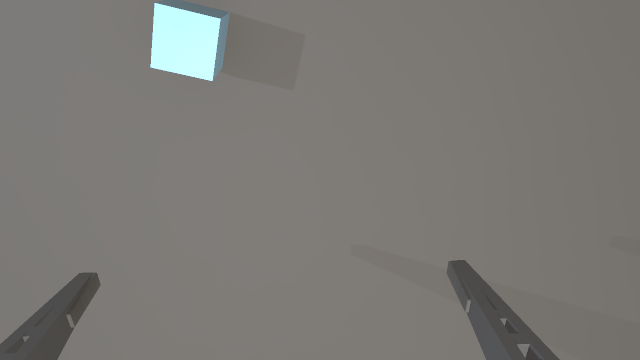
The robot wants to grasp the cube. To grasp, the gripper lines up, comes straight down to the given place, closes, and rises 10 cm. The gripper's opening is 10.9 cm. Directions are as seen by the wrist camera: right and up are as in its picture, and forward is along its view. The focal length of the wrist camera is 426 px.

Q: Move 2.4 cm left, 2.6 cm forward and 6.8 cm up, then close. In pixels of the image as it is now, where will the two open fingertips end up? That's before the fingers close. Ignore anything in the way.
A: (69, 78) and (362, 73)

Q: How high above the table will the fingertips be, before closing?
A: 1.2 cm

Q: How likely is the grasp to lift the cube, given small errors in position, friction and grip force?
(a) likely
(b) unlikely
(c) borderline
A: b
